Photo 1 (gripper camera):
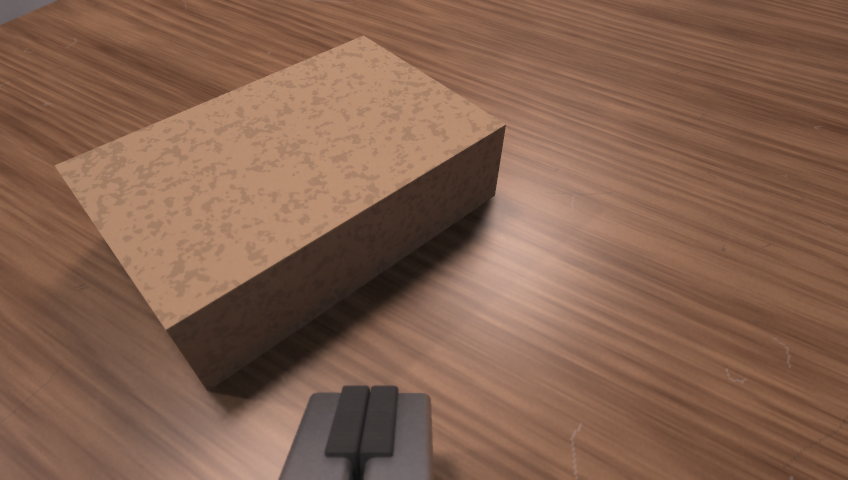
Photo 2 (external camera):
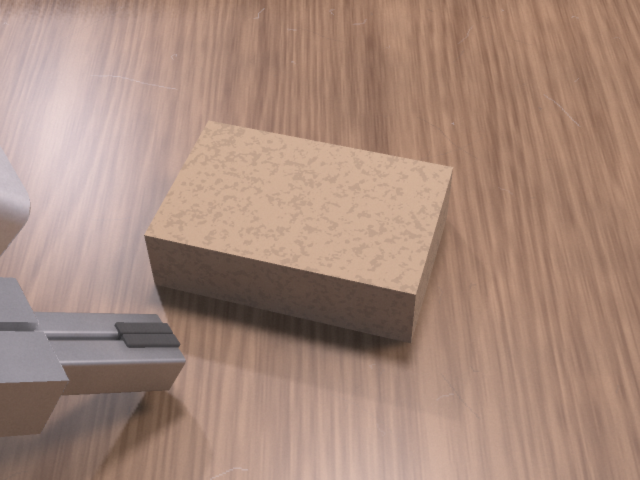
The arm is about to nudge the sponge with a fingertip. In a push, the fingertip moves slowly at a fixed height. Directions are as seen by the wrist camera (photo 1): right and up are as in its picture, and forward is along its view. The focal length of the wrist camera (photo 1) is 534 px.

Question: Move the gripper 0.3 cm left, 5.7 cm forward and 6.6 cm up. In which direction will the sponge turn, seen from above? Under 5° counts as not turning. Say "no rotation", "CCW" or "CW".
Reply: CCW

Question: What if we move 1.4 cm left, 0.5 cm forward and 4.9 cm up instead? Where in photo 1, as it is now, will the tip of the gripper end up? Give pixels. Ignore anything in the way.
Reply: [309, 192]
